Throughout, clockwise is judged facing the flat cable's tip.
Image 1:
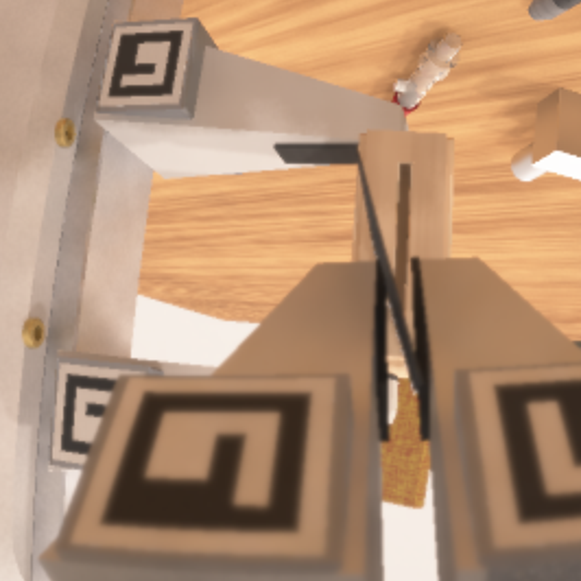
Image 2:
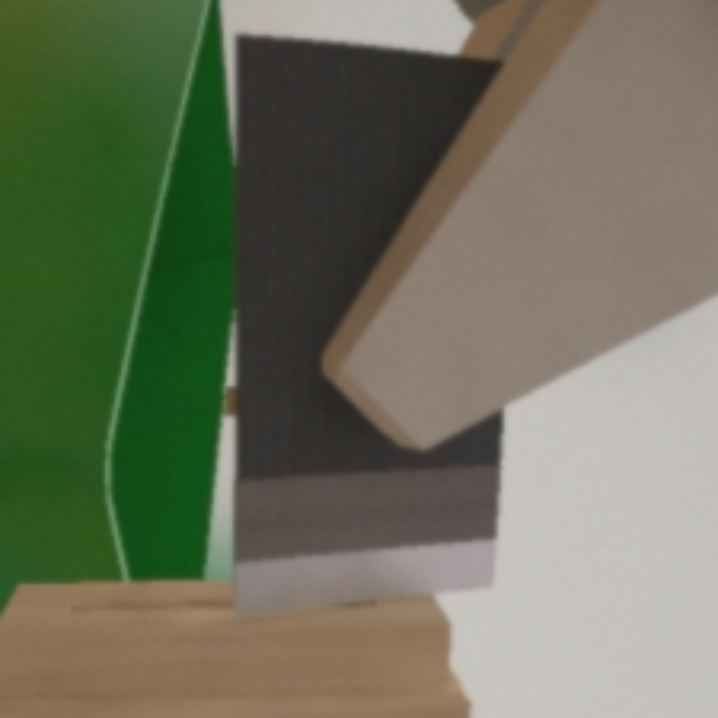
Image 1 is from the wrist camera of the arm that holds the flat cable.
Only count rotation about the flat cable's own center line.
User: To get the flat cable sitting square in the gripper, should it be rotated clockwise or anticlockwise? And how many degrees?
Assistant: Anticlockwise, 13°

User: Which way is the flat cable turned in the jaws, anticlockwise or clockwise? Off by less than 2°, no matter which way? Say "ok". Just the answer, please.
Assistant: Clockwise
